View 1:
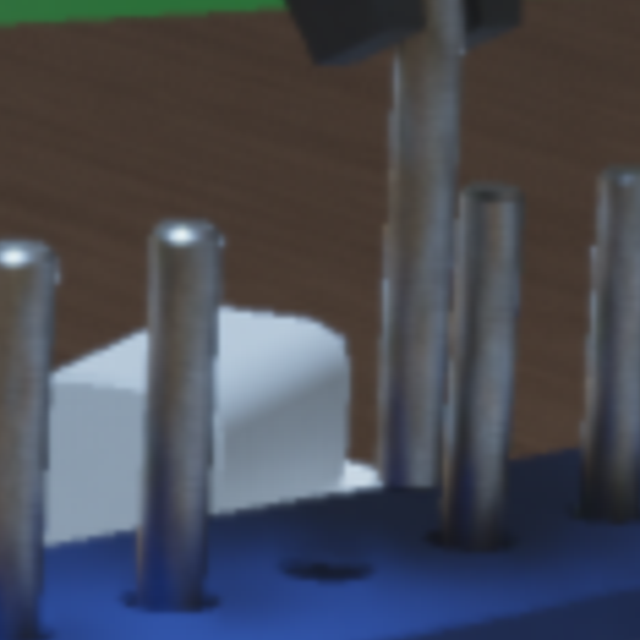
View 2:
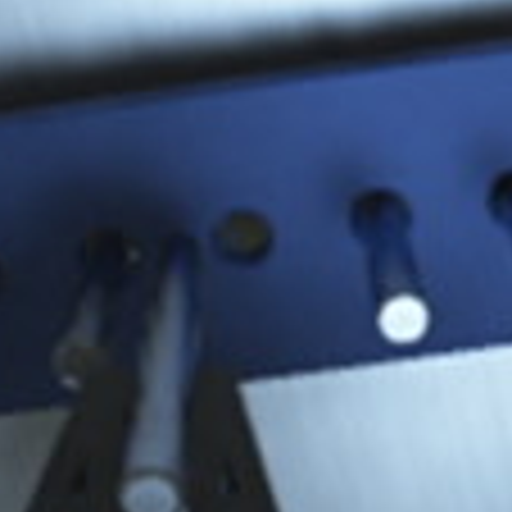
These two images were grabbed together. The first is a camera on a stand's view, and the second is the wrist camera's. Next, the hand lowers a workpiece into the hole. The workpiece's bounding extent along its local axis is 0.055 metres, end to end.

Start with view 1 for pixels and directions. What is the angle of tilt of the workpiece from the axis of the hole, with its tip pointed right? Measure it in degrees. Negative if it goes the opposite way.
0
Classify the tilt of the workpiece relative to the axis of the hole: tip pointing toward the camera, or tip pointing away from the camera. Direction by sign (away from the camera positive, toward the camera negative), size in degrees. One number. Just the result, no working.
0
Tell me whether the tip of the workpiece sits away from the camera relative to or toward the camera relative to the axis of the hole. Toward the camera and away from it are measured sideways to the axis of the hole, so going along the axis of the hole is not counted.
away
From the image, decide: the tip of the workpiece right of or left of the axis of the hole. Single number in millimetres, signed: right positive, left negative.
5.9
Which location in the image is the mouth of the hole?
(325,568)
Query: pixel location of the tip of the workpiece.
(407,486)
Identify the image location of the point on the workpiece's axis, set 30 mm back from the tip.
(426,116)
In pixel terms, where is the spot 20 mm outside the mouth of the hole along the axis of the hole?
(339,322)
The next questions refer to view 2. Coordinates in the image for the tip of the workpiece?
(179,252)
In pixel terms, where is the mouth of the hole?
(243,238)
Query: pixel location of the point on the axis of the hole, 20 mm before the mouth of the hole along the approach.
(241,305)
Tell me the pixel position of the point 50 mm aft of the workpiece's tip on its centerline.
(154,470)
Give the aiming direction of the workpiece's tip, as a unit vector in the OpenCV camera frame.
[0.01, -0.35, 0.94]
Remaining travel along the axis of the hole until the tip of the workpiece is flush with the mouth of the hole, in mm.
6.1 mm
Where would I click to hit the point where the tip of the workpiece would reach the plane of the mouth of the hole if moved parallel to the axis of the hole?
(182,234)
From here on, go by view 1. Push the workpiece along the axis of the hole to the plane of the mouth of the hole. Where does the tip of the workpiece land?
(403,560)
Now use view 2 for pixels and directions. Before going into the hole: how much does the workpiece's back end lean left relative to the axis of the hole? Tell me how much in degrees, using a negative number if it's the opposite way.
0
